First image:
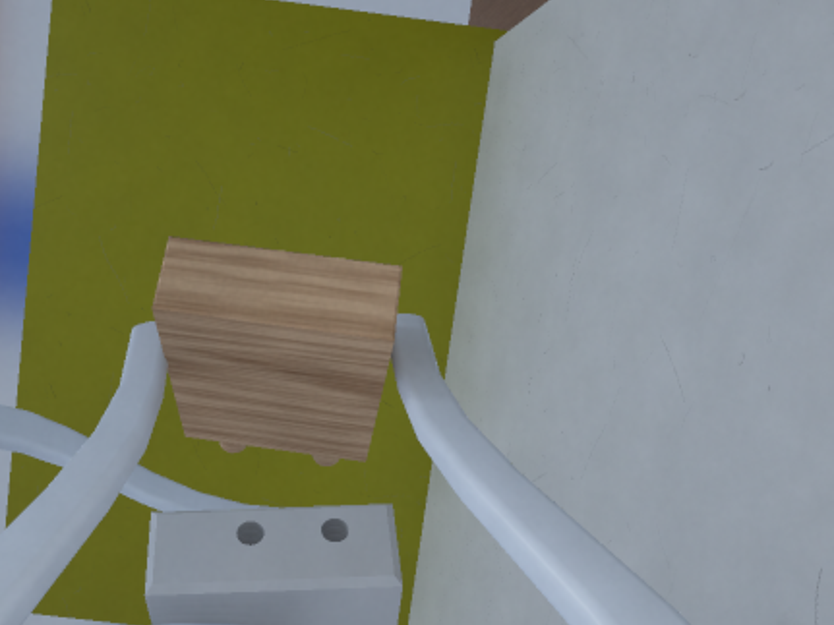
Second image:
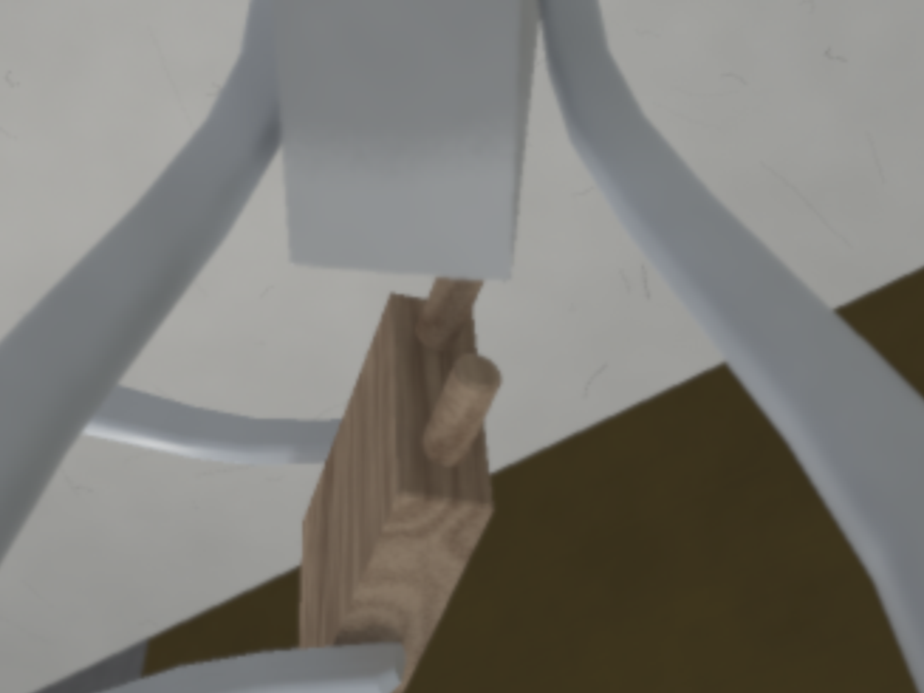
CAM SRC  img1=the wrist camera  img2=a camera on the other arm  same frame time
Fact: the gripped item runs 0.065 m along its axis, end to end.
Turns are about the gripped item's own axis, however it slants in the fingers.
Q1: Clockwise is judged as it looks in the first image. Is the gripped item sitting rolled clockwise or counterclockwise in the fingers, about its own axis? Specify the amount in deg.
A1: 10° clockwise
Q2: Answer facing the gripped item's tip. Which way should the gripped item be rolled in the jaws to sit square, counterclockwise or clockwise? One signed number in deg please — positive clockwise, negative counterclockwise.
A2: 10
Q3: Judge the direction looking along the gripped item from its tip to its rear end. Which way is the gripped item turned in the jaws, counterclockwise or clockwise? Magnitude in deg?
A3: 10° counterclockwise
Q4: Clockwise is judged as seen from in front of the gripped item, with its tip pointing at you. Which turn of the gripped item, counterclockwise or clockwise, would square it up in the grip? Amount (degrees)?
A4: 10° clockwise
